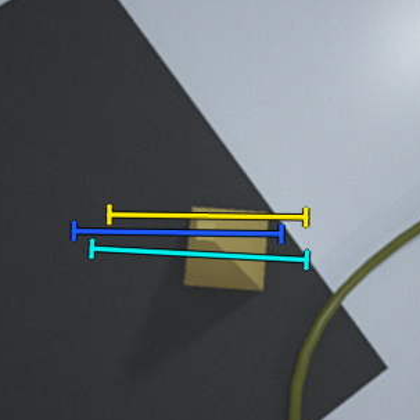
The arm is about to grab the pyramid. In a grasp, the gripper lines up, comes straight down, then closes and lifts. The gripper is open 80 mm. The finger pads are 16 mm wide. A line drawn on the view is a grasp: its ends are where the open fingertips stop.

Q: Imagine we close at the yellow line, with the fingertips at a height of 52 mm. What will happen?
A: It's held firmly, and lifts cleanly.
